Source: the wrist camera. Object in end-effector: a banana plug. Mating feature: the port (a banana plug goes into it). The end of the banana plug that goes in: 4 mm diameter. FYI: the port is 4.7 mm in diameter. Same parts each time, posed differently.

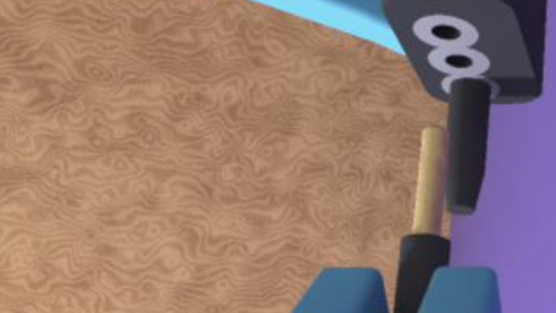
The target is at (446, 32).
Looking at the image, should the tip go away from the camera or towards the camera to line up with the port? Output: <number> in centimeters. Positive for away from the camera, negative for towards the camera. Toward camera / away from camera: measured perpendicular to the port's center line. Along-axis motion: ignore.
0.00
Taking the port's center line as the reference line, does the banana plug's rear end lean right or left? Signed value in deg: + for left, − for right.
0
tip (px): (436, 129)
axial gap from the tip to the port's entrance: 1.68 cm

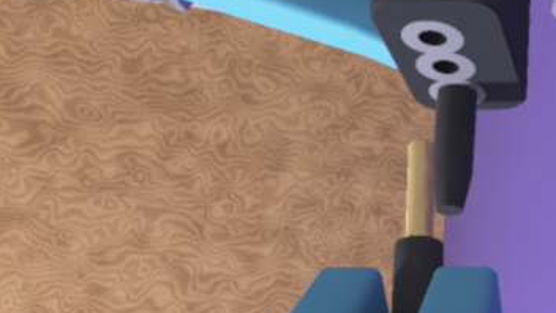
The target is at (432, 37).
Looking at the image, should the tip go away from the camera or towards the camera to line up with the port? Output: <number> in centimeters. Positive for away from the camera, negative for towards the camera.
0.11
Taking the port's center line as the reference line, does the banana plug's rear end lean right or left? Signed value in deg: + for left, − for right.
-3
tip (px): (422, 143)
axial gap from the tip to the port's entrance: 1.99 cm

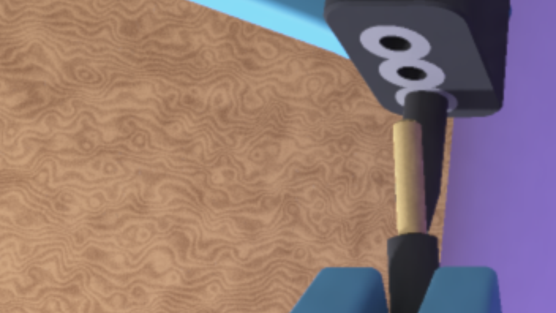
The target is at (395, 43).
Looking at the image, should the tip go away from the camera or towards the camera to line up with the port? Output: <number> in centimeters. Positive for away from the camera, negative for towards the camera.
-0.30
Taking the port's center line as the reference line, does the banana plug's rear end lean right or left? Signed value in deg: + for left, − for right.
-8
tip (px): (406, 122)
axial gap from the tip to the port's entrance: 1.11 cm

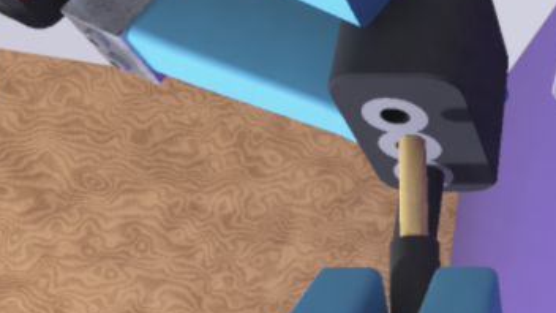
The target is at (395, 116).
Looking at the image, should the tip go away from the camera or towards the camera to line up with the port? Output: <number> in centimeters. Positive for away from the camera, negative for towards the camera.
0.11
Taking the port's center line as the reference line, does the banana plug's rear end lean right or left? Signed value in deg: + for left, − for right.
-8
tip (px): (412, 138)
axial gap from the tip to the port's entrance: 0.42 cm

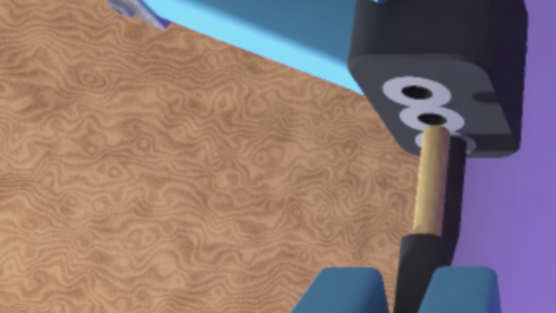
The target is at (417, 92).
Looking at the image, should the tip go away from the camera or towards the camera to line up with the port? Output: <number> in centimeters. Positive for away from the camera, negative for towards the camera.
-0.10
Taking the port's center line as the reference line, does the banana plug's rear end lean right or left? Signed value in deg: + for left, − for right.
0
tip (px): (437, 128)
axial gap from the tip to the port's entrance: 0.51 cm

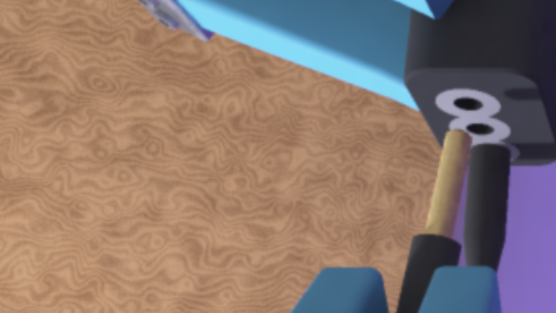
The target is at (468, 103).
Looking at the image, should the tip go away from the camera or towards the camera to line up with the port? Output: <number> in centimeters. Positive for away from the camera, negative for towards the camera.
0.27
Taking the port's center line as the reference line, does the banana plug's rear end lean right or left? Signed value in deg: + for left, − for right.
6
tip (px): (460, 133)
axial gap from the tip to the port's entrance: 0.64 cm

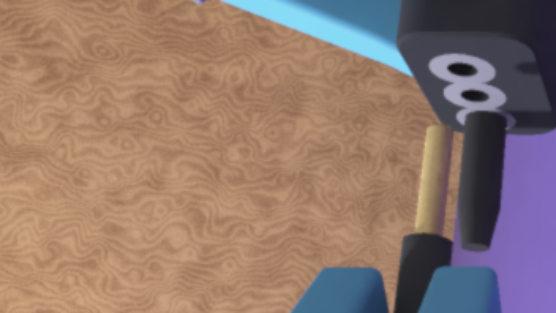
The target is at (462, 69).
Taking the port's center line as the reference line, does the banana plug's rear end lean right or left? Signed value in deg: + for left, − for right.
1
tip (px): (440, 126)
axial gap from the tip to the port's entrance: 0.98 cm

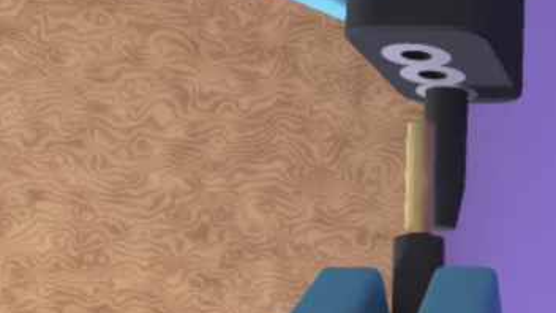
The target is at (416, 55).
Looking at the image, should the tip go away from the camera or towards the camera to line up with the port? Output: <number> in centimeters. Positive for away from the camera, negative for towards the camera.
-0.14
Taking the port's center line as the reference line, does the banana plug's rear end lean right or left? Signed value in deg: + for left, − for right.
-1
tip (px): (421, 122)
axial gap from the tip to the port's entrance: 0.98 cm
